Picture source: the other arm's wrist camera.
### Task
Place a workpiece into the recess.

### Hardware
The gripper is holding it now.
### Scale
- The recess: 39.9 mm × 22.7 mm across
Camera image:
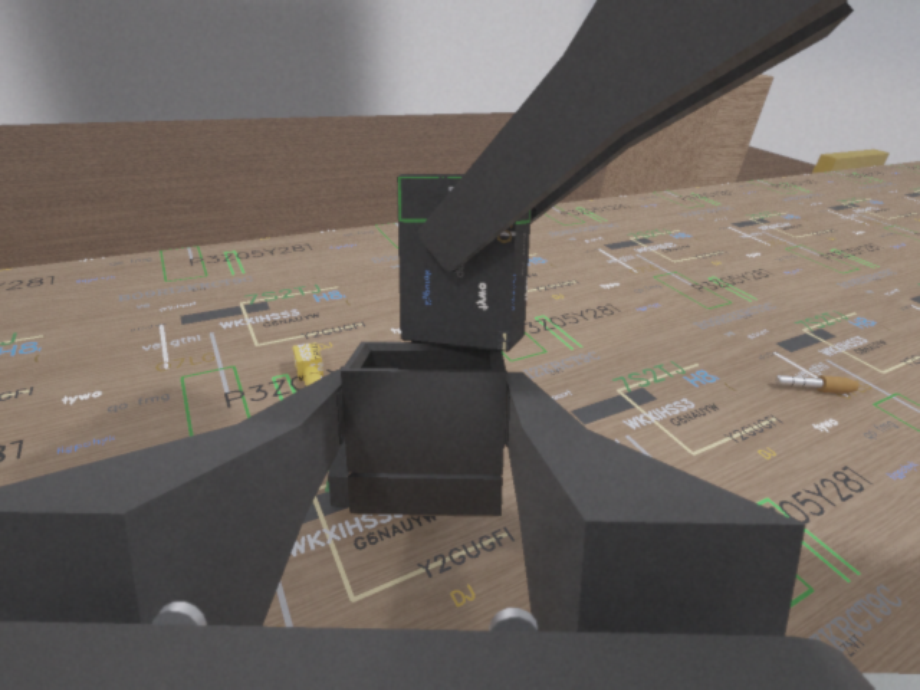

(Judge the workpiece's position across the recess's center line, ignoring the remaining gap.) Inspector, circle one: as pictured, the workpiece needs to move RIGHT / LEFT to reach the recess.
Left
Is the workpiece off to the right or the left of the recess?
It's off to the right.
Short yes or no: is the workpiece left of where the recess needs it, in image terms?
No
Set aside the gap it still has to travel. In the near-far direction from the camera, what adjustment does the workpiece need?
Move it nearer the camera.
